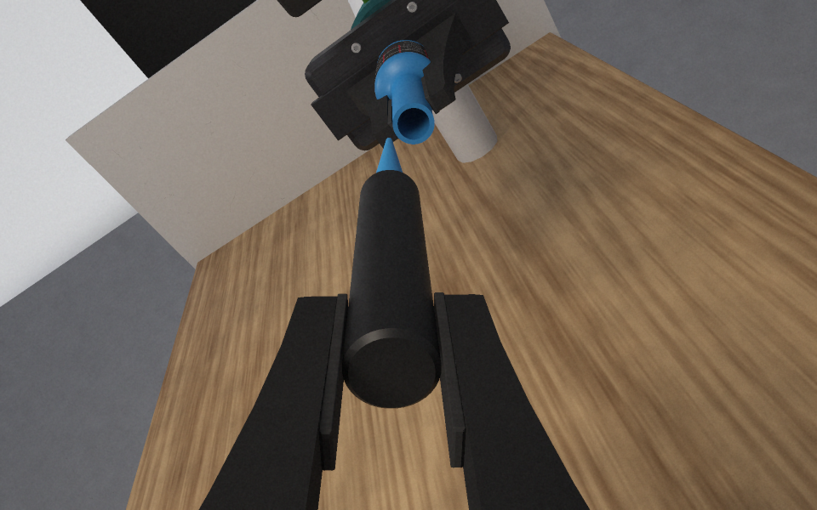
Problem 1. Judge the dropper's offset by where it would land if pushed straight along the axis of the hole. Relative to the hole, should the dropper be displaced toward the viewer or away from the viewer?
Toward the viewer

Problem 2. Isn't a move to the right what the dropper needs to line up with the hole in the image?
Yes
